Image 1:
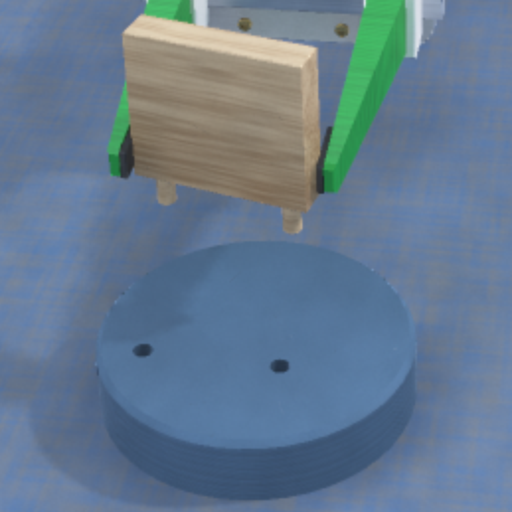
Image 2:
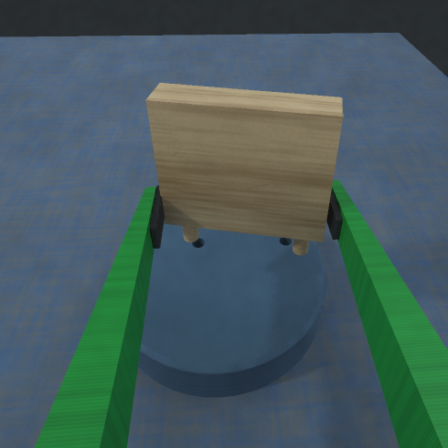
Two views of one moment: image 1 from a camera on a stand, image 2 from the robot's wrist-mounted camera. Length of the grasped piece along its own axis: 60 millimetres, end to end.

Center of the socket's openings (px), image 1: [211, 358]
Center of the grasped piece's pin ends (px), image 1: [229, 215]
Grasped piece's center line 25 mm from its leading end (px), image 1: [224, 143]
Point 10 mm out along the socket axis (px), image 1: [209, 330]
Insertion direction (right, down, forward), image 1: [0.03, 0.90, 0.43]
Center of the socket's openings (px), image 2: [242, 241]
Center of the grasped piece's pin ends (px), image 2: [245, 244]
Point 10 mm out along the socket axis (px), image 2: [242, 226]
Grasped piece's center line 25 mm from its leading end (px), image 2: [245, 191]
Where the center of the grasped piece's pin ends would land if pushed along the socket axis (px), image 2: [244, 293]
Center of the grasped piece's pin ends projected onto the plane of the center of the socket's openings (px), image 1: [233, 296]

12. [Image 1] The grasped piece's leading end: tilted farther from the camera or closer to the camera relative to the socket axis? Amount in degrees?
1° farther

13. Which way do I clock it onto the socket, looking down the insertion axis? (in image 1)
Counterclockwise

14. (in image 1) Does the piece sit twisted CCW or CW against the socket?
It sits twisted 11° CW.

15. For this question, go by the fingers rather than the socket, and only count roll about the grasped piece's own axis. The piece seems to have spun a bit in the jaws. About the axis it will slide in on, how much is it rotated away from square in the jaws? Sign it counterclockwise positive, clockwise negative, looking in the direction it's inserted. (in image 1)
-13°

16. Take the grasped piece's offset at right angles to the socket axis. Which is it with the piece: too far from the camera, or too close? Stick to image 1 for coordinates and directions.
Too far from the camera, 27.5 mm.

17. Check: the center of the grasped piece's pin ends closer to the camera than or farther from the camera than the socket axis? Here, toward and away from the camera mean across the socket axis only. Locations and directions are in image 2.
Closer

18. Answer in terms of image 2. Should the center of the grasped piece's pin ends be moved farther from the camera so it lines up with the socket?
Yes
